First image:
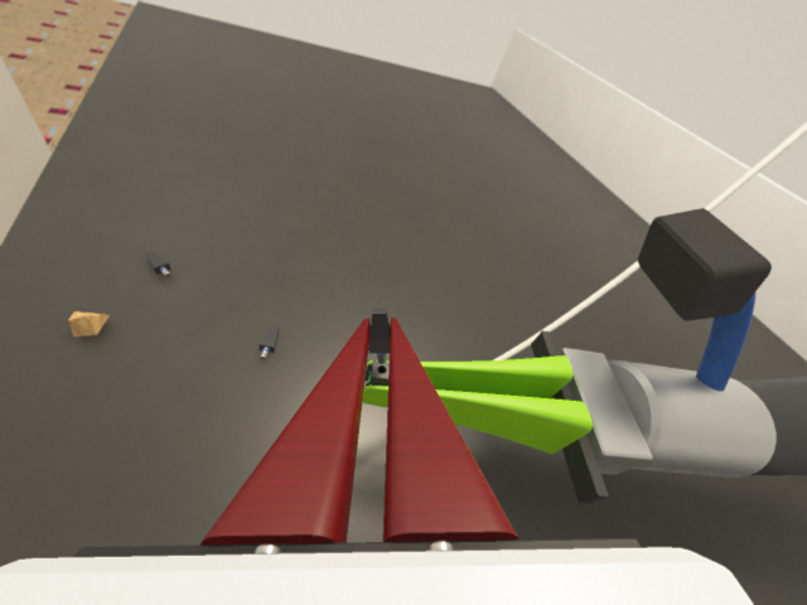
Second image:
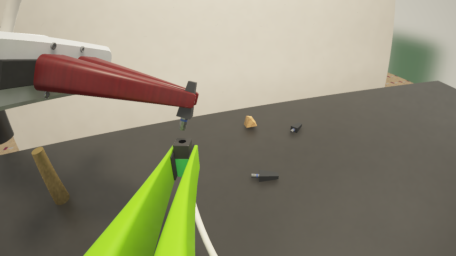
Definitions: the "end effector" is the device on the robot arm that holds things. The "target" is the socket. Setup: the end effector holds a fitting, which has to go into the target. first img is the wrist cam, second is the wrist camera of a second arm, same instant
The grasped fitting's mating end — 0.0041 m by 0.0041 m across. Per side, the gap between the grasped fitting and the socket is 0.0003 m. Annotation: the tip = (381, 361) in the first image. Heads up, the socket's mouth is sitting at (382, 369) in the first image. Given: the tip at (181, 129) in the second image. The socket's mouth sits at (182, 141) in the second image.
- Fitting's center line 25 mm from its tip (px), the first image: (379, 320)
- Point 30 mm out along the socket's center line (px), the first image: (391, 335)
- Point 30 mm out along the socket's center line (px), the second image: (177, 94)
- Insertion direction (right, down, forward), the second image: [0.02, 0.91, 0.41]
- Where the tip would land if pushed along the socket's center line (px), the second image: (183, 140)
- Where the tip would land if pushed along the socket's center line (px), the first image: (379, 369)
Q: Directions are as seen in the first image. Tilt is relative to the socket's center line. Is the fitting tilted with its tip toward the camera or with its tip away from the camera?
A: It's tilted 13° with its tip toward the camera.
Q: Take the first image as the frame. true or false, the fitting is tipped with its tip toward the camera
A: true
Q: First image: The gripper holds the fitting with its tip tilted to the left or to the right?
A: The tip is tilted to the right.
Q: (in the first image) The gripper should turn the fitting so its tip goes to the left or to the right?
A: So the tip goes to the left.
